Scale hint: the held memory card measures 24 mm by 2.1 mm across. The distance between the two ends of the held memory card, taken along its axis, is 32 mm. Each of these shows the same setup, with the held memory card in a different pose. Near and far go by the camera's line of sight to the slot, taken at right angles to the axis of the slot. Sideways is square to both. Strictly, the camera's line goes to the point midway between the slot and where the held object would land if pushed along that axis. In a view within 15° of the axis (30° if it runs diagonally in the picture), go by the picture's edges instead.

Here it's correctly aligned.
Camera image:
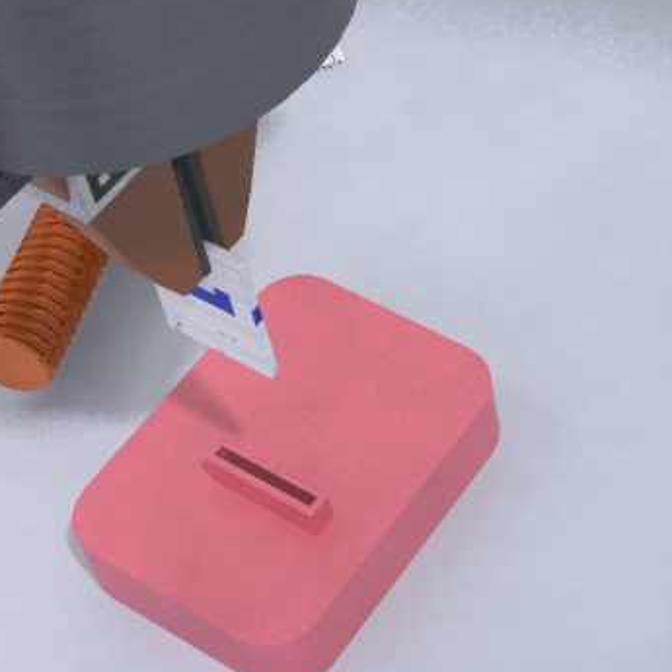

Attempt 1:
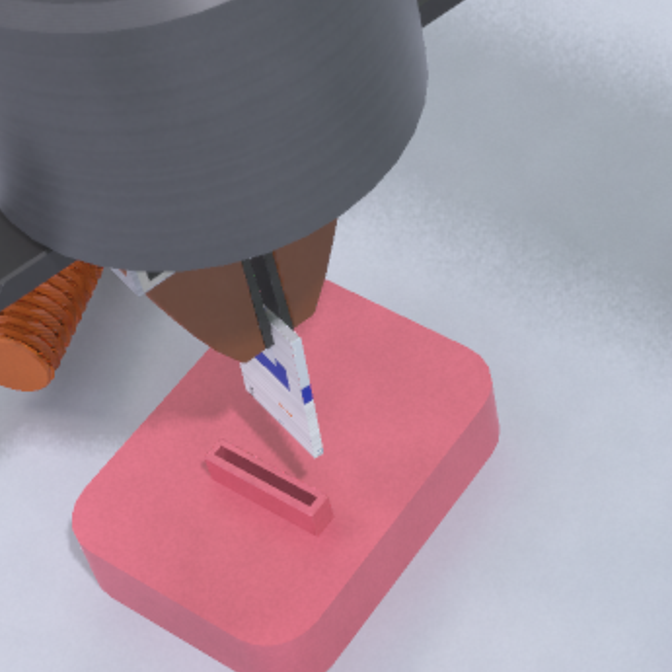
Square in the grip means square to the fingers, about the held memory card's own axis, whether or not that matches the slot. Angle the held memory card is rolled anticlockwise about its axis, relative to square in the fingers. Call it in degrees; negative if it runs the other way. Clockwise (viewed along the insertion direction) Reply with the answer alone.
-2
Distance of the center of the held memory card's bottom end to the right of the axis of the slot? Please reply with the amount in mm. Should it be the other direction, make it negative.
6.7
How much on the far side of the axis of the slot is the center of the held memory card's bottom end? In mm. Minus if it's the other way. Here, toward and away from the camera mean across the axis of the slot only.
2.3
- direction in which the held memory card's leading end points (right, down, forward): [0.07, 0.75, 0.65]

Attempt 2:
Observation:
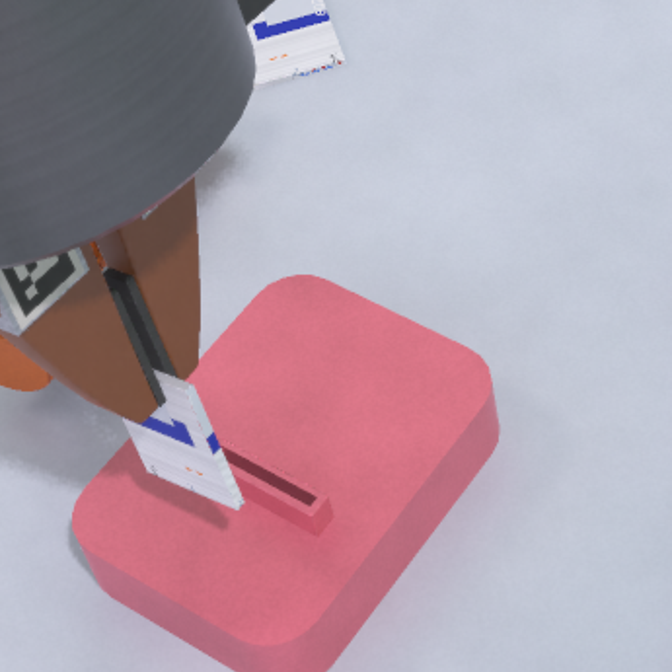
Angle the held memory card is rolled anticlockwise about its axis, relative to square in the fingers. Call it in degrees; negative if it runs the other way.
0
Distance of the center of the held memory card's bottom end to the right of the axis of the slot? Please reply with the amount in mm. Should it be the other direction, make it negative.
-13.3
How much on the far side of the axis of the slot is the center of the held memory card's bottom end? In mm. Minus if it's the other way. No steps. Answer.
-5.1
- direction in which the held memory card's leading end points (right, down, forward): [0.21, 0.77, 0.60]

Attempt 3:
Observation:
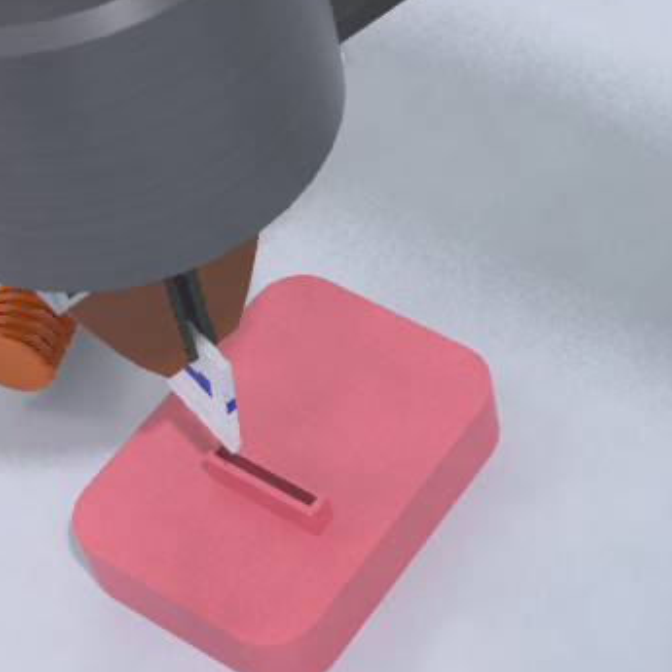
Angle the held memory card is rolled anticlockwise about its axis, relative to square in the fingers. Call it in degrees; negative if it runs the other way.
0
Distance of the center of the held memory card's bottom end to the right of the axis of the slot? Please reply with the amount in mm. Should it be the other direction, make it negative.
-8.1
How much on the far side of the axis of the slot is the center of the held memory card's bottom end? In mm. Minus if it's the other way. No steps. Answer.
10.8
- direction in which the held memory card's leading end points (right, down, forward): [-0.05, 0.60, 0.80]

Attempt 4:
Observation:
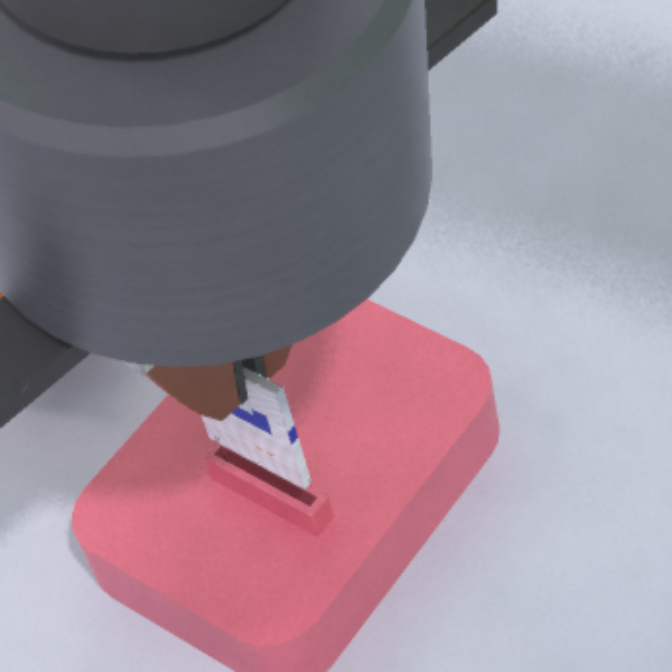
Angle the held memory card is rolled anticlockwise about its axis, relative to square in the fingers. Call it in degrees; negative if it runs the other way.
8
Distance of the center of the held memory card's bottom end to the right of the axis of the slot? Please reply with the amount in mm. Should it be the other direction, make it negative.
0.0
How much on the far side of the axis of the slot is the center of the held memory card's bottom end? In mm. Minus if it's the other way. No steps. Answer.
0.0
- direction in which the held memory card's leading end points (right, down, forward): [0.09, 0.67, 0.74]

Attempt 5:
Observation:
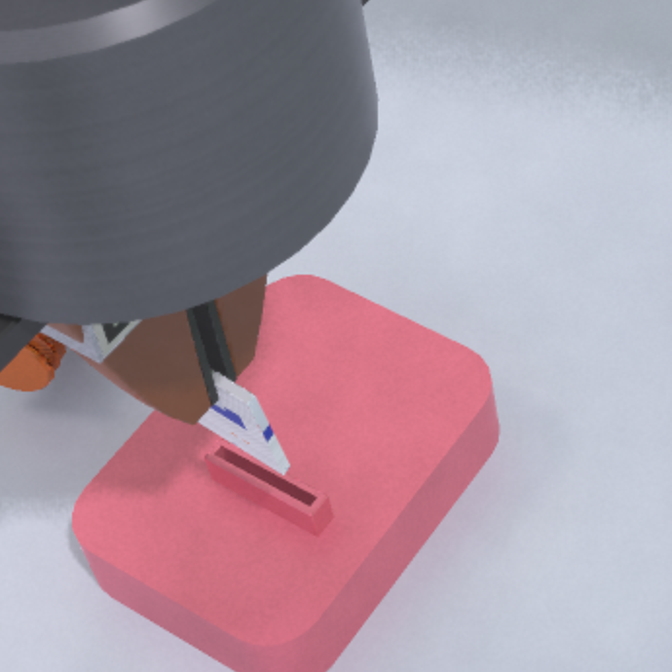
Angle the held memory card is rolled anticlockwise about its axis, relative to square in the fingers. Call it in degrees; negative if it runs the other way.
-1
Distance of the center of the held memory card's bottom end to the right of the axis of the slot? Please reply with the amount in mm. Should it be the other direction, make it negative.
-3.0
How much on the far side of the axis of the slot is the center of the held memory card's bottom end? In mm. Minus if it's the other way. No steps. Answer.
-8.2
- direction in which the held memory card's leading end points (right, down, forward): [0.09, 0.51, 0.85]

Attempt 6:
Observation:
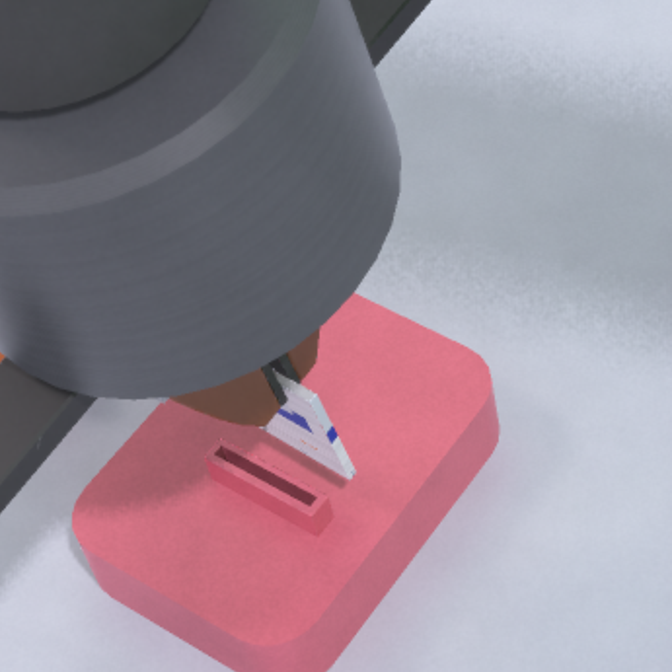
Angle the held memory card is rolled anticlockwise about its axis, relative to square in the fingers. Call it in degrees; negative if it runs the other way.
0
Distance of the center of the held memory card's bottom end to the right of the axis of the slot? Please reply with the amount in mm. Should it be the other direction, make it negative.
9.3
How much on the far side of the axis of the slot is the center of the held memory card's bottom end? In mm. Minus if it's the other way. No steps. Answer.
1.7
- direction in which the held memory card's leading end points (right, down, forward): [0.16, 0.58, 0.80]

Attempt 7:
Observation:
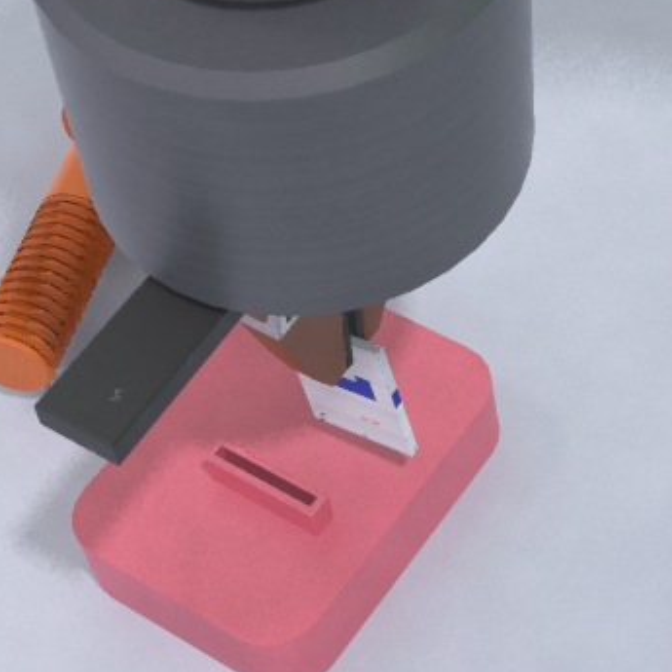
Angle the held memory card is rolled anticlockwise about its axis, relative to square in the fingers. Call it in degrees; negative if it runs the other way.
0
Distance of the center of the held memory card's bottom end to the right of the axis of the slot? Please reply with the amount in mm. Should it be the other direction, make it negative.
21.4
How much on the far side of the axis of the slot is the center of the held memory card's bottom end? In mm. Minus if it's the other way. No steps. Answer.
1.7
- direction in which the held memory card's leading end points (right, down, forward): [0.17, 0.70, 0.69]
